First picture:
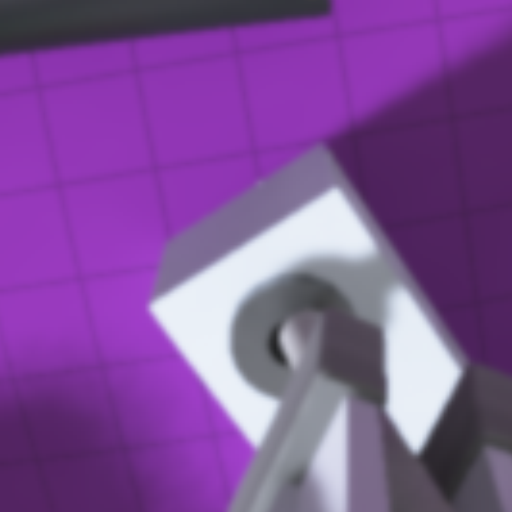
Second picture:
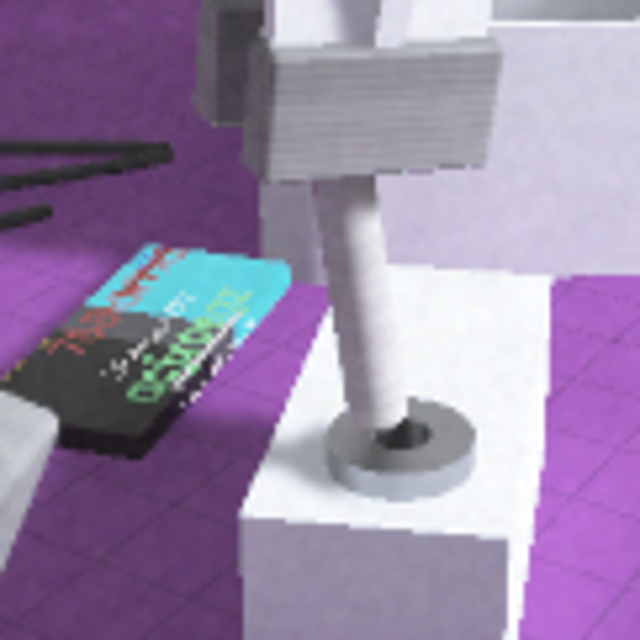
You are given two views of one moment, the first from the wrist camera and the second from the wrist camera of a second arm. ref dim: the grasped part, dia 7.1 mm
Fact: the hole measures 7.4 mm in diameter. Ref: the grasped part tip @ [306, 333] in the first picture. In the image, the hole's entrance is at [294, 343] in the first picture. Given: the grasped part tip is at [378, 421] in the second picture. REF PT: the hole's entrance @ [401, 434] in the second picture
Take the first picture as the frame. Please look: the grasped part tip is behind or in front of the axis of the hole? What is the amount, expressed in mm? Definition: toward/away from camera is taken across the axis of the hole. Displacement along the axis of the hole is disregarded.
2 mm in front
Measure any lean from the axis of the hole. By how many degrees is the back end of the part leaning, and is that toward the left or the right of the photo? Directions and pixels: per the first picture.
7°, toward the right.
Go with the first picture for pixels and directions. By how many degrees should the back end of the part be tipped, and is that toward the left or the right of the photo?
7°, toward the left.
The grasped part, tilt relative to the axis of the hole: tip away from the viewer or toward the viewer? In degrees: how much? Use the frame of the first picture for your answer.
3 deg away
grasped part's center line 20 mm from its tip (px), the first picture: [335, 387]
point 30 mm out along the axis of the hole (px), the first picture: [306, 448]
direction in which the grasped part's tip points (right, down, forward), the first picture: [-0.22, -0.11, 0.97]
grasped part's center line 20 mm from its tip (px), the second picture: [355, 268]
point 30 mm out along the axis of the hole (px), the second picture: [402, 203]
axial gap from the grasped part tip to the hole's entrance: 2 mm
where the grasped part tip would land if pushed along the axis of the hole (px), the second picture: [378, 437]
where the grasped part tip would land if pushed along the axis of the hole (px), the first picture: [305, 327]
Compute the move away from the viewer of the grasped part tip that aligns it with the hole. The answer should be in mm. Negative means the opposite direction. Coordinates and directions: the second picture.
1
